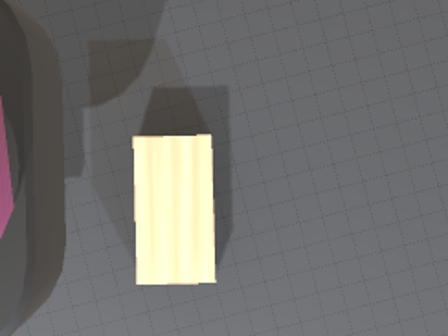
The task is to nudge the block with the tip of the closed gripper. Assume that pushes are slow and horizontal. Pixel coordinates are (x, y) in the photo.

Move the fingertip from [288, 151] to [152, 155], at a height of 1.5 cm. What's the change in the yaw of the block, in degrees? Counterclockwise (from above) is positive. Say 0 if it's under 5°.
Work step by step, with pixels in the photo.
In the photo, it goes mostly left.
The center of mass is at [175, 208].
The push's line passes above the center of mass.
Pushing left, above the center of mass, turns it counterclockwise.
Answer: 43
